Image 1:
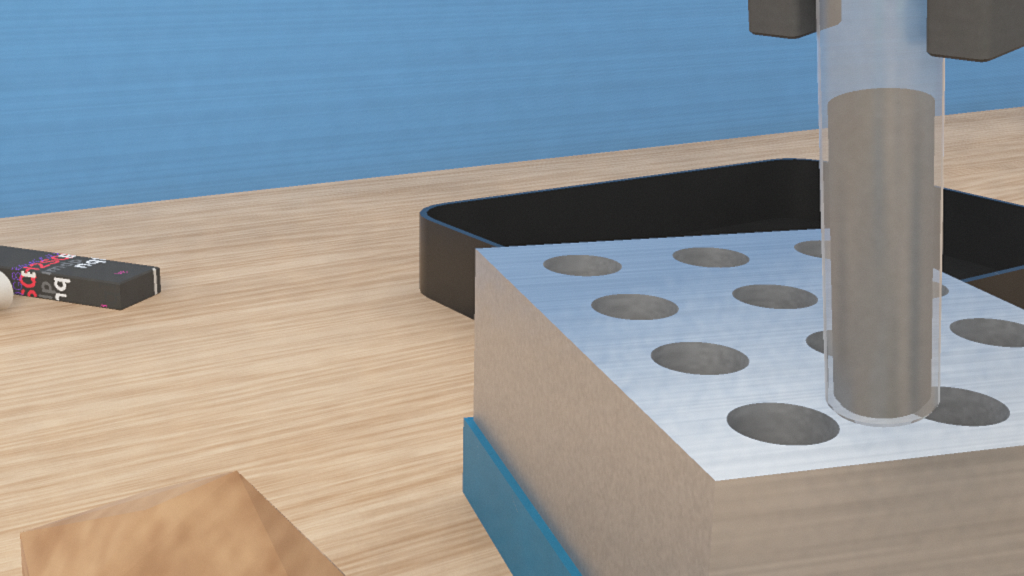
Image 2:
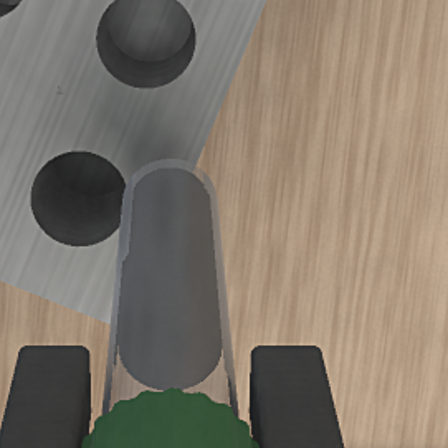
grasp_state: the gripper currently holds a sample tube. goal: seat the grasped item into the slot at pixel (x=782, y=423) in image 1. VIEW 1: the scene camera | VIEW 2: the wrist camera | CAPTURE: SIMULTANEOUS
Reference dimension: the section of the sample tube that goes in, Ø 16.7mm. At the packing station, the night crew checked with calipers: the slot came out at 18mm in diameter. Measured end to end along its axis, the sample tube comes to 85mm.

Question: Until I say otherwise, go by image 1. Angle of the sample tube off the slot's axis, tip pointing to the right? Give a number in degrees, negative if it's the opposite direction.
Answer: 5.8
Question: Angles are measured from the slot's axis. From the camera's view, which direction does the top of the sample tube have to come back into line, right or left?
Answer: Right
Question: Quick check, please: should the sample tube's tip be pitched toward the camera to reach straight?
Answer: Yes
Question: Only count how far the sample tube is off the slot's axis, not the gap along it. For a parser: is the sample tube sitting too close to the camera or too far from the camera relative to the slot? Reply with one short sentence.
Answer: It is too close to the camera.
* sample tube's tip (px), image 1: [882, 402]
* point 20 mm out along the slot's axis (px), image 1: [792, 304]
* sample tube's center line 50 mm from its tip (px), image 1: [880, 79]
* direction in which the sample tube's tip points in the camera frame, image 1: [0.11, 0.91, 0.39]
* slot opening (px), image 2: [79, 199]
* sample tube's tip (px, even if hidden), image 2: [170, 200]
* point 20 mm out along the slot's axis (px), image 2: [69, 229]
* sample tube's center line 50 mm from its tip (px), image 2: [170, 358]
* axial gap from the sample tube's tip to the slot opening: 8.5 mm
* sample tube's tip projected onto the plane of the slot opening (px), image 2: [170, 189]
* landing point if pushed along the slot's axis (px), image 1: [876, 454]
